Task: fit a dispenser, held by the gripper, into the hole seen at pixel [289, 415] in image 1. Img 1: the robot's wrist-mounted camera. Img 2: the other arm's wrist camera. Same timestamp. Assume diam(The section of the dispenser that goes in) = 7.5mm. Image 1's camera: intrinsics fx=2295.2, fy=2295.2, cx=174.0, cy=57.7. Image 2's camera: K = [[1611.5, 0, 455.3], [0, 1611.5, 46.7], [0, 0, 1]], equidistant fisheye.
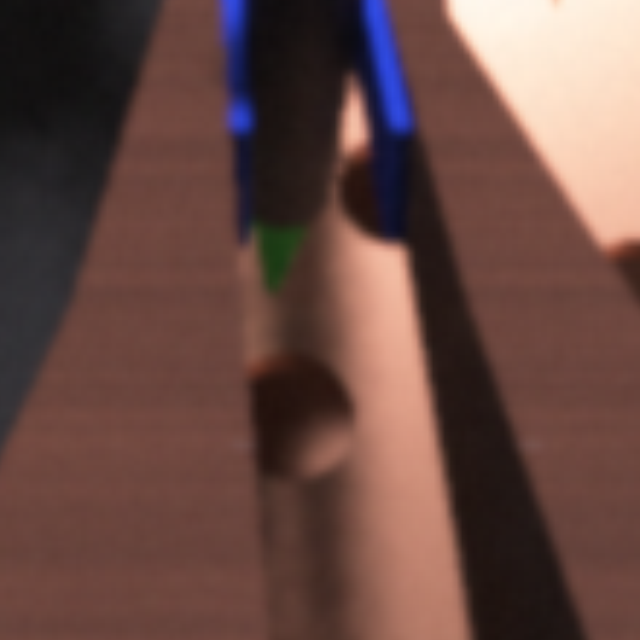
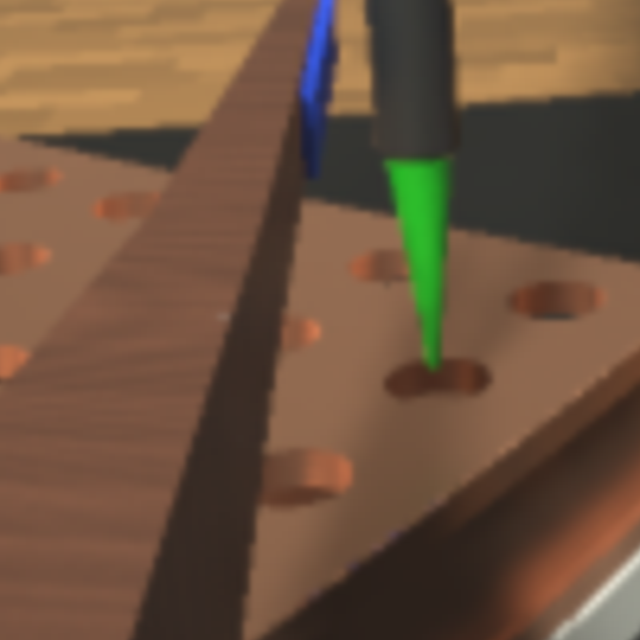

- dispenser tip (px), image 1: [271, 286]
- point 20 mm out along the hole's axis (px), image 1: [299, 353]
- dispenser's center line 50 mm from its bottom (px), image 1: [294, 77]
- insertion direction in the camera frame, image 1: [0.00, 0.44, 0.90]
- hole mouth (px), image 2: [438, 380]
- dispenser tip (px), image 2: [434, 366]
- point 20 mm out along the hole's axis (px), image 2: [427, 234]
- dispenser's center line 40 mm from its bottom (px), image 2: [411, 38]
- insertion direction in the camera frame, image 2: [0.06, 0.97, 0.25]
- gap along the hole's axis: 7.7 mm
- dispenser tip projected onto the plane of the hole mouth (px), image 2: [438, 422]
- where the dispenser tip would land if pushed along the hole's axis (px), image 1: [269, 311]
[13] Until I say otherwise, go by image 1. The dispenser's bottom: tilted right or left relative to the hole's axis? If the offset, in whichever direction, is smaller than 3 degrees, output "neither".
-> neither
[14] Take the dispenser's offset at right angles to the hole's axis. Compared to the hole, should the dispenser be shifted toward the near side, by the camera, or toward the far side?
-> Toward the near side, 11.0 mm.
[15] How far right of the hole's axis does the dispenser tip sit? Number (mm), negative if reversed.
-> -3.6
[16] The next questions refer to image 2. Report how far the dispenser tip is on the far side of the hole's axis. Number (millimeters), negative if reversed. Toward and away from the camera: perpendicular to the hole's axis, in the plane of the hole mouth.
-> -11.5
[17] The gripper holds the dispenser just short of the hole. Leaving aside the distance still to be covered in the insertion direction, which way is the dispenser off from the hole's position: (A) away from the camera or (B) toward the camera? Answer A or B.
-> B
